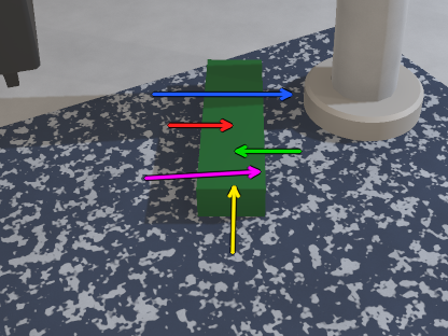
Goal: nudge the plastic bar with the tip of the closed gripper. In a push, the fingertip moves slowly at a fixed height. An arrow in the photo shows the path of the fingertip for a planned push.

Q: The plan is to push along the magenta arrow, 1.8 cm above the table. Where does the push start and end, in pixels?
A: From (146, 178) to (258, 171)

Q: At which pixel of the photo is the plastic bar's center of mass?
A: (233, 129)

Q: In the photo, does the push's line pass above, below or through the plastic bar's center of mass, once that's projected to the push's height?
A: Below it

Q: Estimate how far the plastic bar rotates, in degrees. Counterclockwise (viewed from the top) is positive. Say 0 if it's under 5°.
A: 27
